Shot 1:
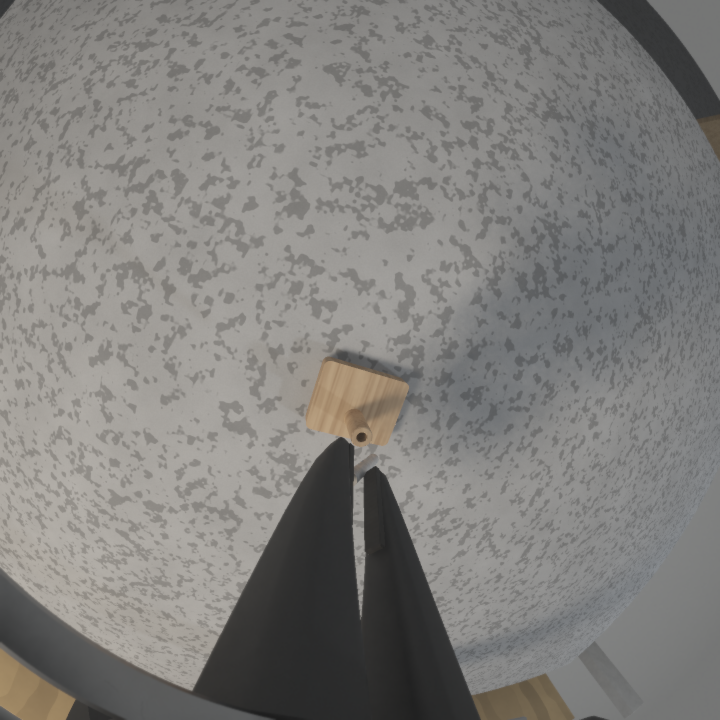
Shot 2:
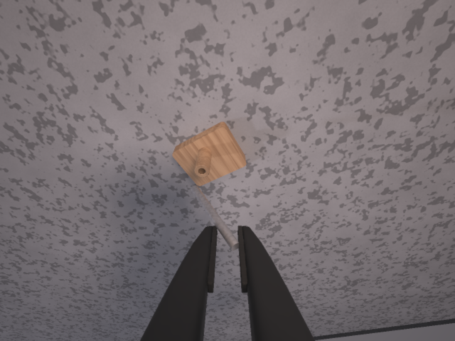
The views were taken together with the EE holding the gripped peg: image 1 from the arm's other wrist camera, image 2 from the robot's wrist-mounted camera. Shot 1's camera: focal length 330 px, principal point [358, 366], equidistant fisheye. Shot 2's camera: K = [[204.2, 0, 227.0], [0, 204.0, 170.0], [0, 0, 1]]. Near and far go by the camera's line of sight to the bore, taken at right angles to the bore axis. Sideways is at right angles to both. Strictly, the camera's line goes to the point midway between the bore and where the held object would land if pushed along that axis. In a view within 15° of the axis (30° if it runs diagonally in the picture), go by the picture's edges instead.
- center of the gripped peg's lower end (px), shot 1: [373, 459]
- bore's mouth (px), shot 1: [361, 437]
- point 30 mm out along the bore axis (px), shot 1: [377, 474]
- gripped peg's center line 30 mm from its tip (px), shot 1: [358, 471]
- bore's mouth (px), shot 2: [201, 171]
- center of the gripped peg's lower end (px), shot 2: [194, 188]
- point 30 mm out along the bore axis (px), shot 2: [195, 206]
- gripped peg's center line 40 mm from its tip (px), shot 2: [231, 241]
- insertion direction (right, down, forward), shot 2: [0.00, -0.59, 0.81]
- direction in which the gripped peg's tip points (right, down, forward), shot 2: [-0.51, -0.50, 0.70]
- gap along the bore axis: 16 mm
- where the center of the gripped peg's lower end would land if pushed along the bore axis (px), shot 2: [197, 171]
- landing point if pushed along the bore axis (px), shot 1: [365, 441]
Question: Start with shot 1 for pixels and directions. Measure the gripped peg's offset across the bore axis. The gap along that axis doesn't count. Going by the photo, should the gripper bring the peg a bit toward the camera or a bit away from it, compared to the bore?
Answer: A bit toward the camera, 2 mm.
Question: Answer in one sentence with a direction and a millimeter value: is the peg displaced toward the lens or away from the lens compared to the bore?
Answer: It is displaced 2 mm away from the lens.
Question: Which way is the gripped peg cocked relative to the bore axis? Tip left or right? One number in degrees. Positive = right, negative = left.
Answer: 11
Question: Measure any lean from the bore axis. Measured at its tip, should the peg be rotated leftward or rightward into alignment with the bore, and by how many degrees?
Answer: Leftward, 11°
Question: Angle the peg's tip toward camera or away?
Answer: toward
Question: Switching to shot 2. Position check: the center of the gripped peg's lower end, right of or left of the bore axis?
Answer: left
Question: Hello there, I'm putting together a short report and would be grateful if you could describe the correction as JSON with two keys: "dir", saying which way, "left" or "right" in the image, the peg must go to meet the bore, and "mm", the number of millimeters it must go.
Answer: {"dir": "right", "mm": 2}
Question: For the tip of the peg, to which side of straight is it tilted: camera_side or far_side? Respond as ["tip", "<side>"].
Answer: ["tip", "far_side"]
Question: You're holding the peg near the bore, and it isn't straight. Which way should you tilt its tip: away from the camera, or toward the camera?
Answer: toward
